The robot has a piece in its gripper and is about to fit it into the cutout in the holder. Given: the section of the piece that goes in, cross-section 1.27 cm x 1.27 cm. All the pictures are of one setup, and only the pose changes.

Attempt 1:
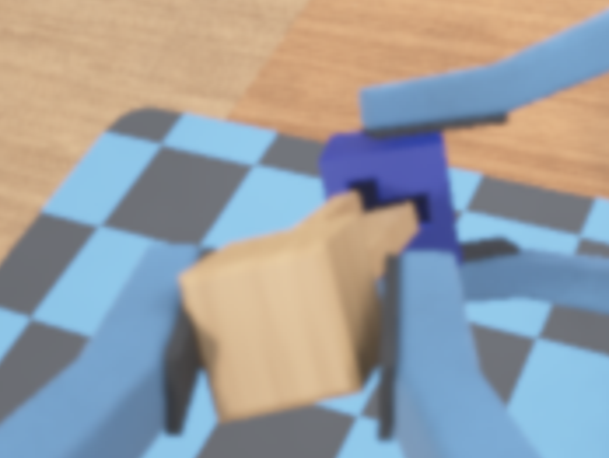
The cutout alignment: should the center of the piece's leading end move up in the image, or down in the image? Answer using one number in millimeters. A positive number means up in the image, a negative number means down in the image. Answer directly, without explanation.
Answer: -0.8

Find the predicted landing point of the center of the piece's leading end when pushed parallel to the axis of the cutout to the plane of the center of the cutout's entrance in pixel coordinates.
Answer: (380, 210)

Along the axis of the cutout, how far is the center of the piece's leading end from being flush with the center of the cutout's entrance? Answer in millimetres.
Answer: Unclear when looking along the axis: probably 0 to 16 mm. A side view would settle it.

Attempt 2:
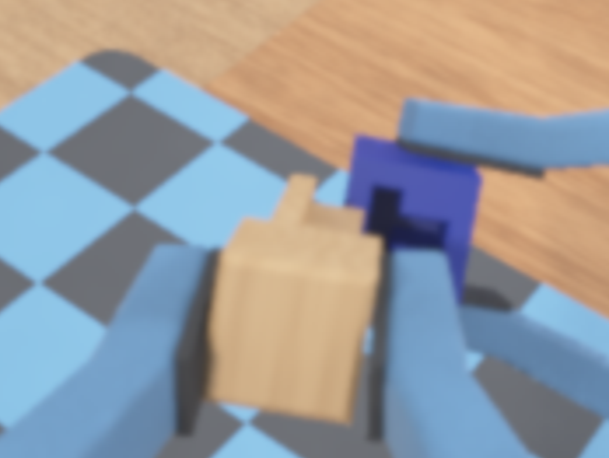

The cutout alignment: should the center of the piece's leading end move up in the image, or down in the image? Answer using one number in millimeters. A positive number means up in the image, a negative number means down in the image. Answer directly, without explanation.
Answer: -3.0

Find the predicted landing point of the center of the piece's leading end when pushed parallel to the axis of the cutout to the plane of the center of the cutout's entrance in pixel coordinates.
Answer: (324, 215)

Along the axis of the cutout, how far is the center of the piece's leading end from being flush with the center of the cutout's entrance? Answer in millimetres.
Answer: Unclear when looking along the axis: probably 0 to 5 mm. A side view would settle it.

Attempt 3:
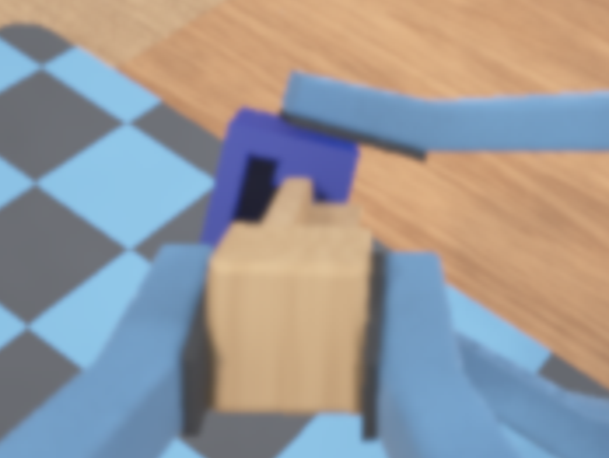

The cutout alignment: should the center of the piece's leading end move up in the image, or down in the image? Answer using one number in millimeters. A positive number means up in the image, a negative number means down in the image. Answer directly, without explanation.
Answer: 2.2

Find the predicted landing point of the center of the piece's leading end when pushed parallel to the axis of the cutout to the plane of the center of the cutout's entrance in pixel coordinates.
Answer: (323, 215)

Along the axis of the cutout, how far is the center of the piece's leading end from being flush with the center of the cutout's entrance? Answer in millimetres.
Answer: Unclear when looking along the axis: probably 0 to 5 mm. A side view would settle it.

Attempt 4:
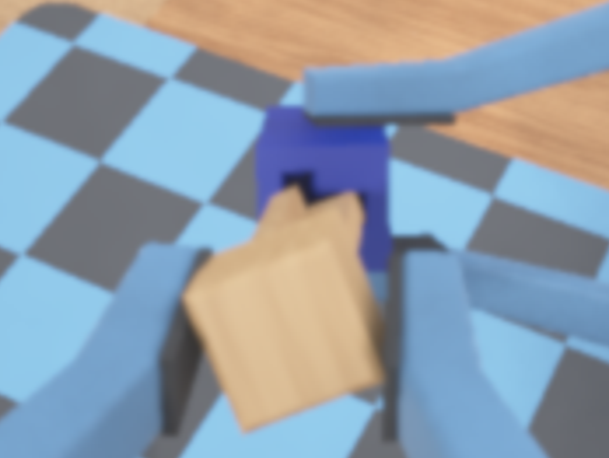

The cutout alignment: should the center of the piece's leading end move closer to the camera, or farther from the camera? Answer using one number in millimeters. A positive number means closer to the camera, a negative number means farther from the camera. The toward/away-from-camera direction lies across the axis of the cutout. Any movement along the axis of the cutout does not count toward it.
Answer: 0.0

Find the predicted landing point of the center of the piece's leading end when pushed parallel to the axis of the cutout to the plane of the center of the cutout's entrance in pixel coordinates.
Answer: (323, 211)

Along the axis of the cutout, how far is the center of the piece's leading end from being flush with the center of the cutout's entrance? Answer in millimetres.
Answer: 2.8 mm

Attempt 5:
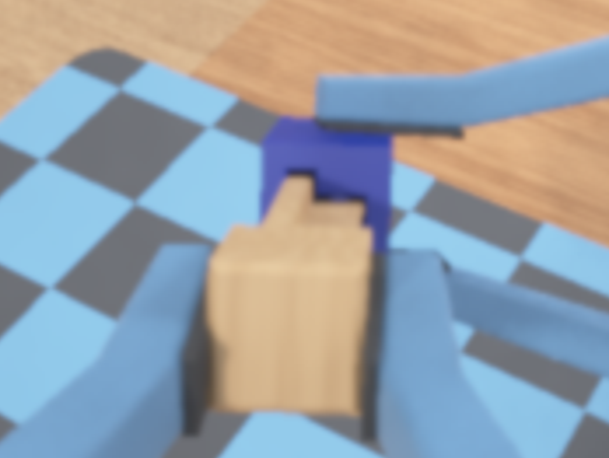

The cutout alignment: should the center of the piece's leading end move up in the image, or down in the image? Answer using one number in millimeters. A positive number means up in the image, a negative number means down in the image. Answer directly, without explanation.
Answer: 0.0

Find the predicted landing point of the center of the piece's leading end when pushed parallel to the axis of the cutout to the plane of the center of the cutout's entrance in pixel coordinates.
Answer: (325, 210)

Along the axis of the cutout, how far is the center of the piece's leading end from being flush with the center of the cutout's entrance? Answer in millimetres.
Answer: Unclear when looking along the axis: probably 0 to 9 mm. A side view would settle it.

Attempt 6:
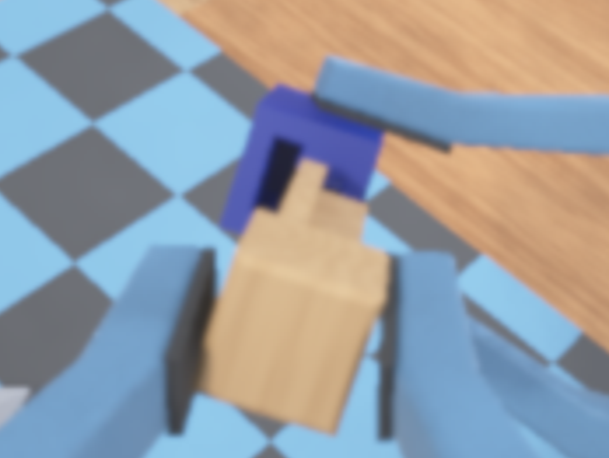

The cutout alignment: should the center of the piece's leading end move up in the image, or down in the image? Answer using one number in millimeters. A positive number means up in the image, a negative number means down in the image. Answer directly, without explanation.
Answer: 2.1

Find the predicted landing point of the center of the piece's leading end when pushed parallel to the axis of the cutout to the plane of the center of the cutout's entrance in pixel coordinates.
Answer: (330, 197)

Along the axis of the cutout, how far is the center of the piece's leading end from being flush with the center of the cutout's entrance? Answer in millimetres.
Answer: Unclear when looking along the axis: probably 0 to 10 mm. A side view would settle it.

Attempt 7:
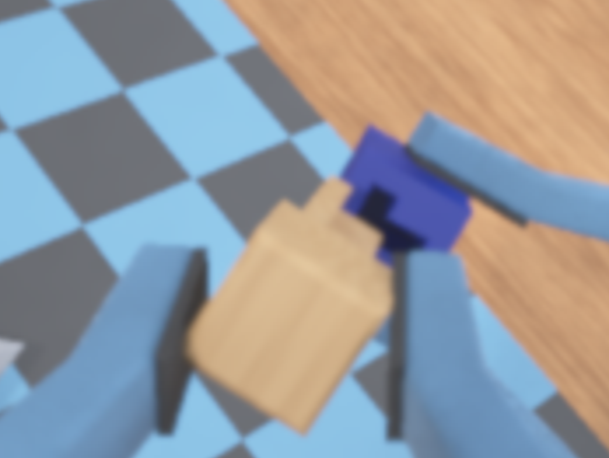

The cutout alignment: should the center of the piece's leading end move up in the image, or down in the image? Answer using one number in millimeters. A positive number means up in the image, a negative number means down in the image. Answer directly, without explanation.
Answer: -4.7

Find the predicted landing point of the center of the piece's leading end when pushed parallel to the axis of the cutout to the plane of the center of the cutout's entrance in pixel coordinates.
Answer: (346, 210)

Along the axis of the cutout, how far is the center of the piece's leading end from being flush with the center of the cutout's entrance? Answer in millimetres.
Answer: Unclear when looking along the axis: probably 0 to 16 mm. A side view would settle it.

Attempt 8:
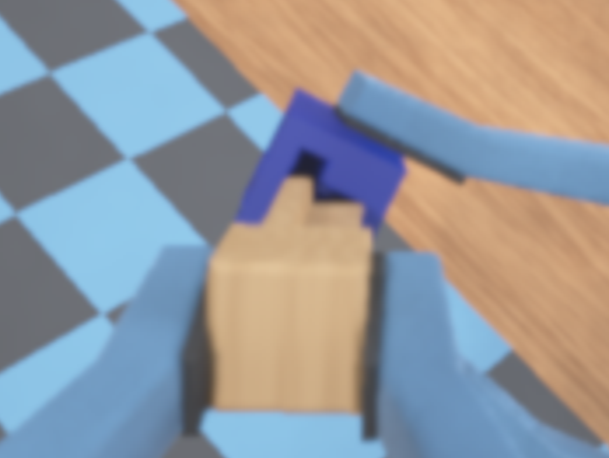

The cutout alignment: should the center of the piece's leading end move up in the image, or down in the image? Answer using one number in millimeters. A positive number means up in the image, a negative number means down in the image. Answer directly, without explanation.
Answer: 1.4

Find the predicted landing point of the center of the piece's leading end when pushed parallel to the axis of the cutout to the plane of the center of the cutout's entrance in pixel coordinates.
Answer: (324, 208)

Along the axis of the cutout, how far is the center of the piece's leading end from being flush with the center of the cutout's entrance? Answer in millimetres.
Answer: Unclear when looking along the axis: probably 0 to 9 mm. A side view would settle it.
